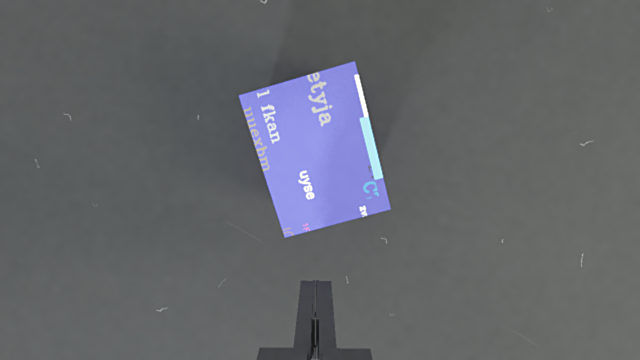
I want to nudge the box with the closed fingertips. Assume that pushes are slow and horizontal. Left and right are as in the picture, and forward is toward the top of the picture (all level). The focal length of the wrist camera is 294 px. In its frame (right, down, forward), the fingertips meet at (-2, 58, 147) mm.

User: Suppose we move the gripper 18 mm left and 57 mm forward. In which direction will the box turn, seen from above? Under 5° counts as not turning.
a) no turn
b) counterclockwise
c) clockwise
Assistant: c

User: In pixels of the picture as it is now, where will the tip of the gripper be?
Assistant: (275, 186)

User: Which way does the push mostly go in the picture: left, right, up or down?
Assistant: up

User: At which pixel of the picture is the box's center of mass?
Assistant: (317, 148)

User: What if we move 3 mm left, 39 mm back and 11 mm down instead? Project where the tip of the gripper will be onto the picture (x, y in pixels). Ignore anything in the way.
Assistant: (310, 346)

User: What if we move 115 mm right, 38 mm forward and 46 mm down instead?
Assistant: (498, 199)
